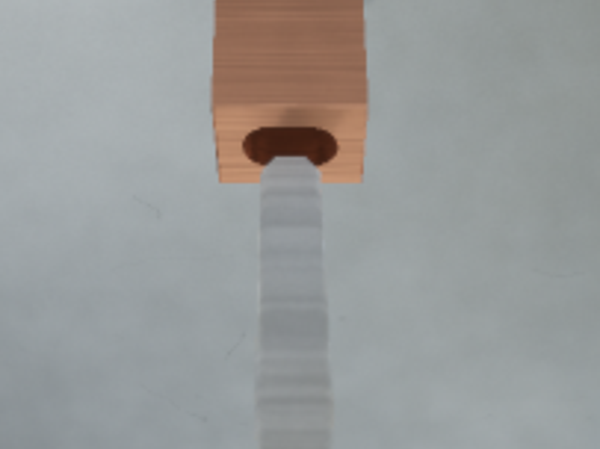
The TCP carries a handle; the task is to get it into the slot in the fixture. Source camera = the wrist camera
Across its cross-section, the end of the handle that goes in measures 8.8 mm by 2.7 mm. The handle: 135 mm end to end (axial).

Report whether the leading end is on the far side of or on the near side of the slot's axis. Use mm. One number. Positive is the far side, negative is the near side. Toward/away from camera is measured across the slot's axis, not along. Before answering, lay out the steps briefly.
Leading end at (290, 161), slot at (290, 147)
Gap along the axis ≈ 2.8 mm
Pushed straight in, it lands at (290, 147)
Its miss has a component of 0.0 px to the far side
Scale that way ≈ 4.71 px/mm
Offset = 0.0 / 4.71 = 0.0 mm
Answer: 0.0

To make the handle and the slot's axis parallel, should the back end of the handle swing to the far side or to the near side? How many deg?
20 degrees to the far side

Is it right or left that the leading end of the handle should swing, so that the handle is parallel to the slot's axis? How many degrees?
0 degrees

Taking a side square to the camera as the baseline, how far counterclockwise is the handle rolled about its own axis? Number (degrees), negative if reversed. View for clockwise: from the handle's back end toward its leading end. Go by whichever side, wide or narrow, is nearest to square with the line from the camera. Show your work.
Across its leading end, its midline runs from (272, 161) to (308, 161)
Square to the camera, that would run from (272, 161) to (308, 161)
So it's rolled about 0°
Answer: 0

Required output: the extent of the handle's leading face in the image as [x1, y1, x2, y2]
[272, 156, 308, 166]

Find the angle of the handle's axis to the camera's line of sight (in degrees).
28

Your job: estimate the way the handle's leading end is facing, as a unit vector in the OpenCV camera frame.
[-0.04, -0.69, 0.72]
